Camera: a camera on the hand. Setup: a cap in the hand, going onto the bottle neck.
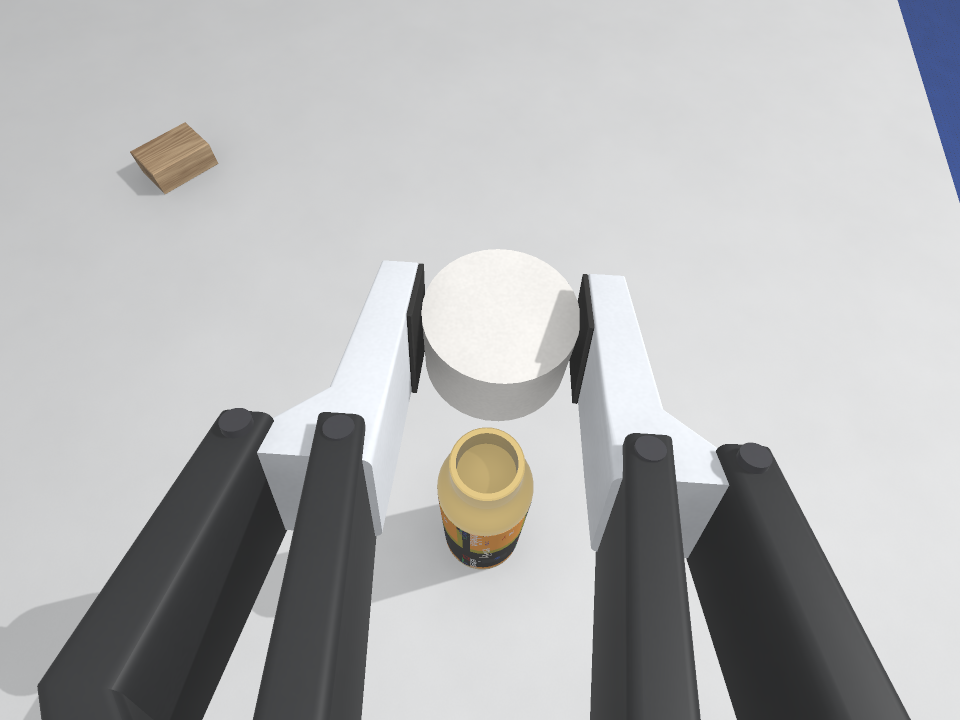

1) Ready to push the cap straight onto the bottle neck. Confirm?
Yes. It's lined up and straight, so guide it straight on.
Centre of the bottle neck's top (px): [487, 462]
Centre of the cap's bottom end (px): [495, 356]
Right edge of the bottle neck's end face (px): [523, 465]
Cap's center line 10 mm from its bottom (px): [498, 335]
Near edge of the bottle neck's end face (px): [484, 498]
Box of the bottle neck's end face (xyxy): [450, 428, 523, 498]
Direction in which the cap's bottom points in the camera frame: [-0.05, 0.47, 0.88]
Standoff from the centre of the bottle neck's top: 79.0 mm
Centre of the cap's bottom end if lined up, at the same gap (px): [495, 355]
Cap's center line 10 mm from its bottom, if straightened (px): [497, 335]
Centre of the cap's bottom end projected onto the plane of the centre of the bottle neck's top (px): [487, 463]
